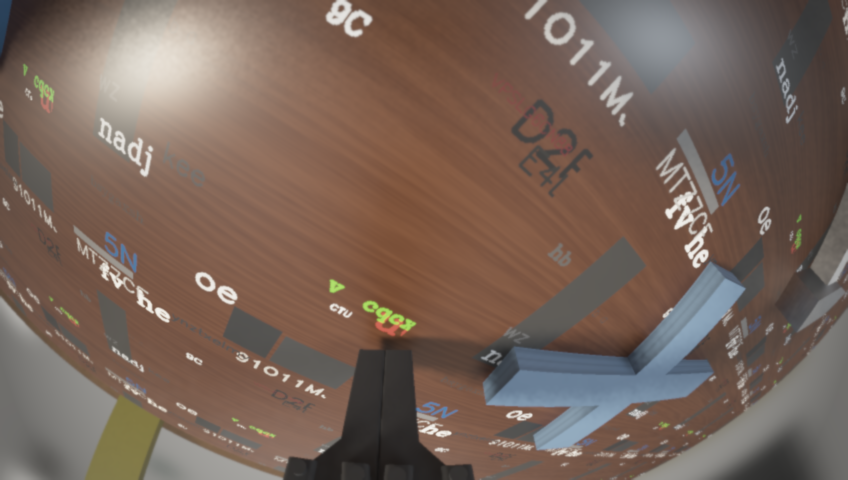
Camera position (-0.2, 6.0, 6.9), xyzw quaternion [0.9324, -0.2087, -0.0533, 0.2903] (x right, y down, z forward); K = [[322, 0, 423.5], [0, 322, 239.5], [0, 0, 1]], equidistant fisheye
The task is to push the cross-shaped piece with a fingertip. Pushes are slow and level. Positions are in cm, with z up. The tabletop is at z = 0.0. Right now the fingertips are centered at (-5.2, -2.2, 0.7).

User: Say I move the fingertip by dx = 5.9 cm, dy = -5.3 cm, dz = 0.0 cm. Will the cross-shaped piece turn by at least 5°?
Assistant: No

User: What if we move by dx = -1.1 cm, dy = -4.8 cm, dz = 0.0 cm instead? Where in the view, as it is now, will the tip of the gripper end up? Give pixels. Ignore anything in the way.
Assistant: (417, 419)

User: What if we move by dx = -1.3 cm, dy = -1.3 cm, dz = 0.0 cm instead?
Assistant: (374, 388)

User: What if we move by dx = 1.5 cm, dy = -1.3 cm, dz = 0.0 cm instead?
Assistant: (442, 372)

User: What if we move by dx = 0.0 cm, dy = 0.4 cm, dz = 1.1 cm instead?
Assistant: (378, 386)

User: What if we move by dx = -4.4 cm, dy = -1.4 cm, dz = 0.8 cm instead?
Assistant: (313, 415)

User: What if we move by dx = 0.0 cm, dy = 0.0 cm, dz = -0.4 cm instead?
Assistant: (387, 354)
